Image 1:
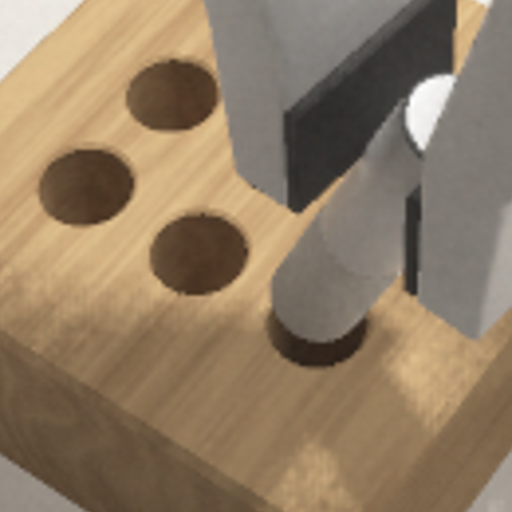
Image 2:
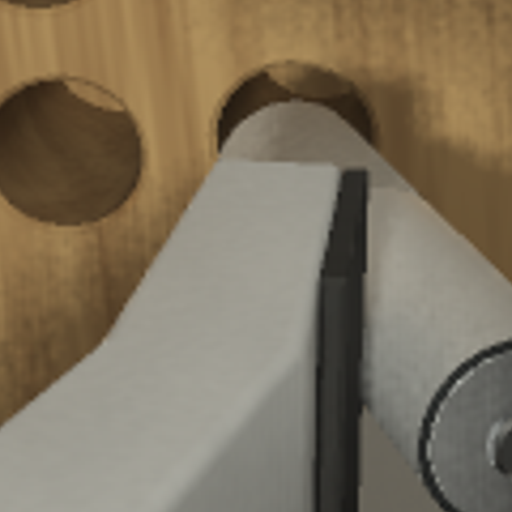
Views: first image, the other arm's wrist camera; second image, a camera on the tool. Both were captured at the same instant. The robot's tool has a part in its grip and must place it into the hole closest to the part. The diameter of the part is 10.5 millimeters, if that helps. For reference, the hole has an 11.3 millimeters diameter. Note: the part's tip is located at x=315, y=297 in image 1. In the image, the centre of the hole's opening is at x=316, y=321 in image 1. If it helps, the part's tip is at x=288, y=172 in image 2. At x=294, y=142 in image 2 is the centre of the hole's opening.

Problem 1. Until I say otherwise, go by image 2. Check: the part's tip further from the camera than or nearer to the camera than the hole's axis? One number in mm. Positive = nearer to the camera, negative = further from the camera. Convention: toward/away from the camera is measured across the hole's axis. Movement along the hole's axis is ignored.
0
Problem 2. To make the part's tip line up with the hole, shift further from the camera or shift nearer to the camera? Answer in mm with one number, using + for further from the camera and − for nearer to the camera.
0
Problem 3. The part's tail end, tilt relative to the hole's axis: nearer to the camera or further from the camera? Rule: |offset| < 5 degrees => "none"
Nearer
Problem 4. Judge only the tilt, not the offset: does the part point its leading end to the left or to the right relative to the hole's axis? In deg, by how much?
Left, 19.1 degrees
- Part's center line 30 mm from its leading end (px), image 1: x=405, y=185
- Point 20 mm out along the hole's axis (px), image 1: x=313, y=218
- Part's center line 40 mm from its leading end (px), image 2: x=491, y=405
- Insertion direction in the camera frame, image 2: [-0.03, -0.31, 0.95]
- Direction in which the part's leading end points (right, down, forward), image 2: [-0.38, -0.23, 0.90]
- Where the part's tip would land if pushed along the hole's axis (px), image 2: x=294, y=144
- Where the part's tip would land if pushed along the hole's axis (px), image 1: x=315, y=322
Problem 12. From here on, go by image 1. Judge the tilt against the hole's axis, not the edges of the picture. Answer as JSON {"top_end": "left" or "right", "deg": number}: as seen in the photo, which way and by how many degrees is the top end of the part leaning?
{"top_end": "right", "deg": 17.6}
